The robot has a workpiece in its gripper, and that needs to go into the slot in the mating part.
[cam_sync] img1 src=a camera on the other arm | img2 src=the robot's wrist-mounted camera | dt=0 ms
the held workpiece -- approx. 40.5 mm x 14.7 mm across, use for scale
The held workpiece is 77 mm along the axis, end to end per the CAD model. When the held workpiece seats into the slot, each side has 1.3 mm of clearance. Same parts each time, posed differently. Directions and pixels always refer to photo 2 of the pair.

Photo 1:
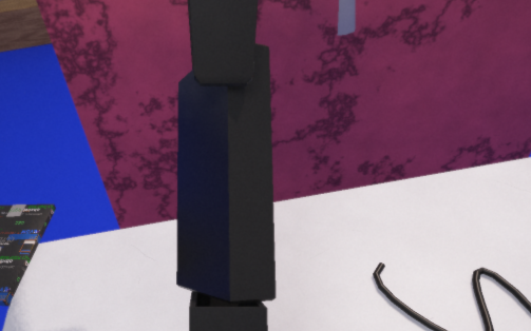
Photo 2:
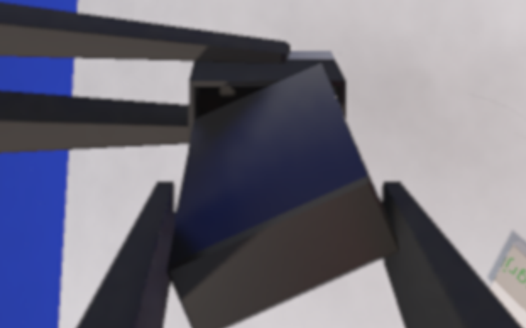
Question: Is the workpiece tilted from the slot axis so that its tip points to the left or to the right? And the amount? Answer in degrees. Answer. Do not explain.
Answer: 0°
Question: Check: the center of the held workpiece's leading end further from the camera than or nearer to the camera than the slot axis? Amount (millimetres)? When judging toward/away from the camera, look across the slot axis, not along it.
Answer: Nearer, 0.9 mm
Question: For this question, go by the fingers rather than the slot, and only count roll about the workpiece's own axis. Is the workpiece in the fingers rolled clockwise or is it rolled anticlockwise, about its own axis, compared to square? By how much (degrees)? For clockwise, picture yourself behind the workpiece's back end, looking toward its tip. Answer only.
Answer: Anticlockwise, 24°
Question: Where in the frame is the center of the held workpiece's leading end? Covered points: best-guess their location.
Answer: (267, 113)

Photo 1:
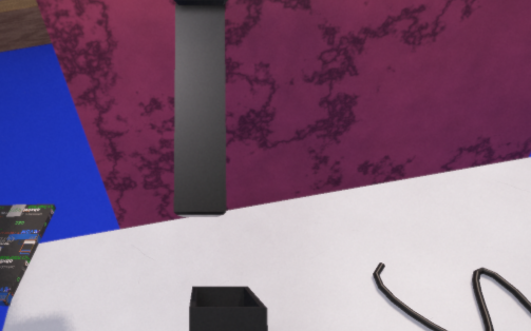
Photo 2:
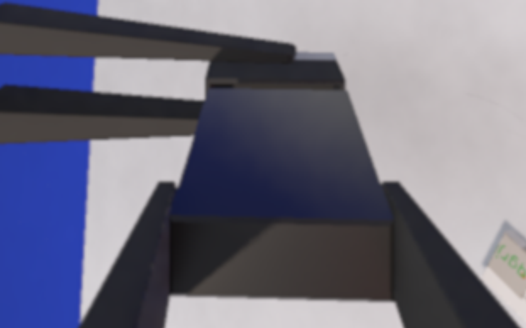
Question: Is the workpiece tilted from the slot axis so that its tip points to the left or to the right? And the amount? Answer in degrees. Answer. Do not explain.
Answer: Right, 1°
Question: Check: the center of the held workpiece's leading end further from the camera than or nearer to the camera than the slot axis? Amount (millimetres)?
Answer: Nearer, 7.4 mm
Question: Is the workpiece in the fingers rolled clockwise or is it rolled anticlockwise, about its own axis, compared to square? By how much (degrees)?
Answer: 0°
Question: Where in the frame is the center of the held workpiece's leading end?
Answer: (277, 114)

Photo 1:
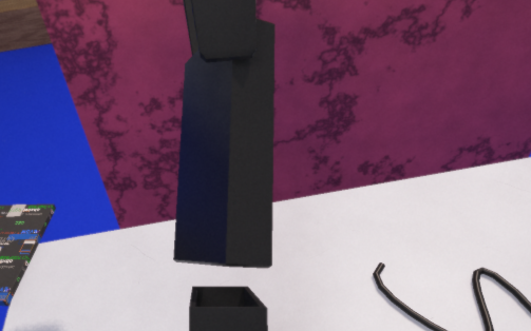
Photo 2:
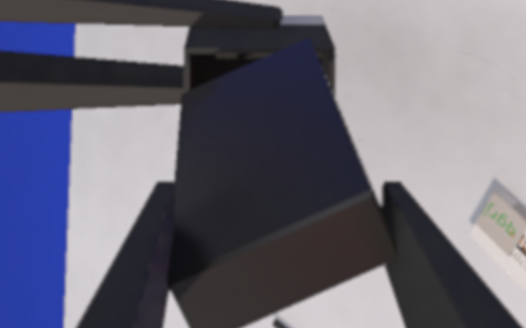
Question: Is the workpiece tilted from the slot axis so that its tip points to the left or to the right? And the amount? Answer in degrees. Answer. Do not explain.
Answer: Left, 3°
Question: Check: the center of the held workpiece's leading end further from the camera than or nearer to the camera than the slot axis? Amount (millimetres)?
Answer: Nearer, 2.1 mm
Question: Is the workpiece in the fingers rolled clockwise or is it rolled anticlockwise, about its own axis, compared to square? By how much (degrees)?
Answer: Anticlockwise, 24°
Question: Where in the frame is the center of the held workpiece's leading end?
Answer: (255, 86)

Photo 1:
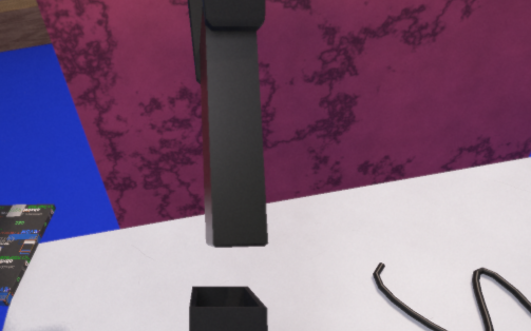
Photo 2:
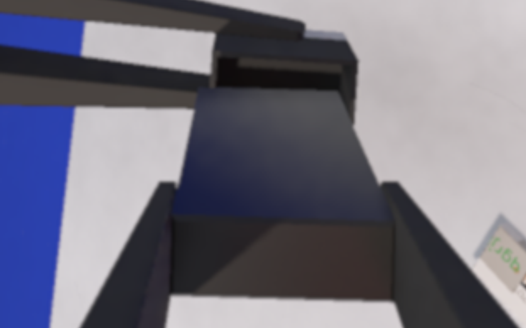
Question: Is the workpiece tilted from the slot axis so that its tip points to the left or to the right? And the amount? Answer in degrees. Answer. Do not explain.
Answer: Left, 1°
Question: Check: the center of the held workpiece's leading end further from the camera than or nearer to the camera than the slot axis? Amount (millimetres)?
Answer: Further, 1.7 mm
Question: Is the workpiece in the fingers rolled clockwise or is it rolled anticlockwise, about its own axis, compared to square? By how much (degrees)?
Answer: Clockwise, 2°
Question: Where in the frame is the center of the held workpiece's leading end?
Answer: (267, 113)

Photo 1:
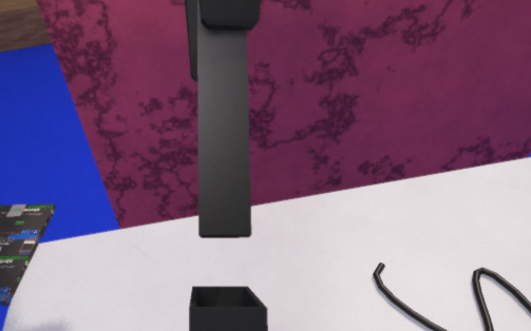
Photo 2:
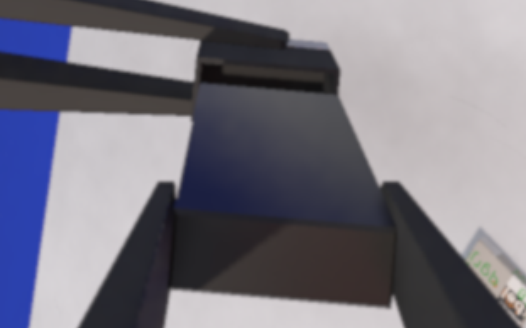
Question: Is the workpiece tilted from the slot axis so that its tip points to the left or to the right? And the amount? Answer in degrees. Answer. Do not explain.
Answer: 0°
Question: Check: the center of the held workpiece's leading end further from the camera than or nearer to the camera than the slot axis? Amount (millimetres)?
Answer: Nearer, 0.5 mm
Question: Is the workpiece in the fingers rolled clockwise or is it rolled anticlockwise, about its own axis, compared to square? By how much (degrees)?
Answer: Clockwise, 5°
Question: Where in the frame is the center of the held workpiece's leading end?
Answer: (267, 113)
